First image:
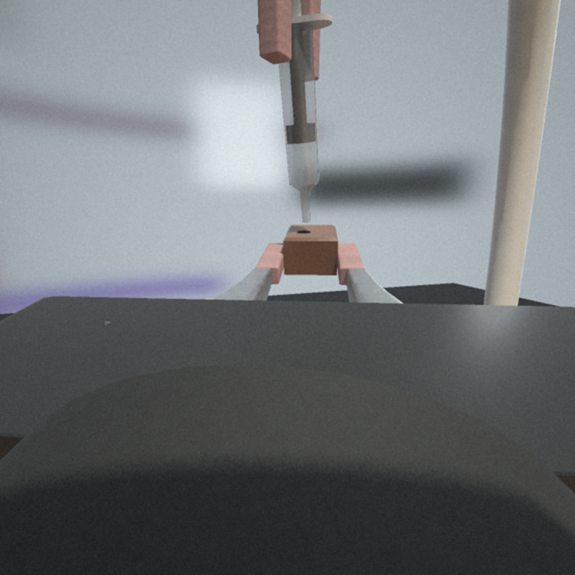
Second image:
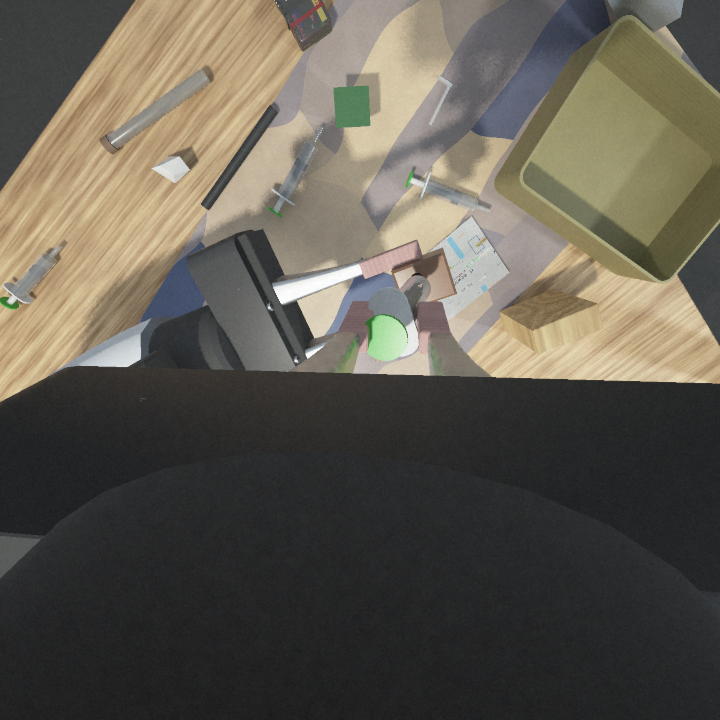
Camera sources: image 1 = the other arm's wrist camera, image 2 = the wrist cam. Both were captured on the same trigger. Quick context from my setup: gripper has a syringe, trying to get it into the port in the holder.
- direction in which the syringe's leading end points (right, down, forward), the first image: [0.09, 0.85, 0.51]
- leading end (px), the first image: [306, 221]
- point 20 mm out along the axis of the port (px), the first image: [303, 184]
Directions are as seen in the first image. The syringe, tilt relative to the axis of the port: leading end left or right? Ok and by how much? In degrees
right, 4°
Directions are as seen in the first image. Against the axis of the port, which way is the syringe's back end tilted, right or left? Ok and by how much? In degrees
left, 4°
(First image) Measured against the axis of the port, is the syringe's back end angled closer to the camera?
yes
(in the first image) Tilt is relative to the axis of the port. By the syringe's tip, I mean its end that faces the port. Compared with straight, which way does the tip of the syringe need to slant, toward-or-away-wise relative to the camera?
Toward the camera
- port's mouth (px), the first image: [303, 232]
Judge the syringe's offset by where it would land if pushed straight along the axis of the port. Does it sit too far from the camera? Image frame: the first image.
Yes.
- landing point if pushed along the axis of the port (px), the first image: [306, 230]
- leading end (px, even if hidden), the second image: [422, 281]
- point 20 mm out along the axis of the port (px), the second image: [416, 288]
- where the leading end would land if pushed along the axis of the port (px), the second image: [422, 279]
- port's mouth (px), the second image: [416, 279]
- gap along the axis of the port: 4 mm
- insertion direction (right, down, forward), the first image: [0.02, 0.91, 0.40]
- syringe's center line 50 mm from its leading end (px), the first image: [297, 85]
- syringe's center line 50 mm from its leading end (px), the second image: [403, 309]
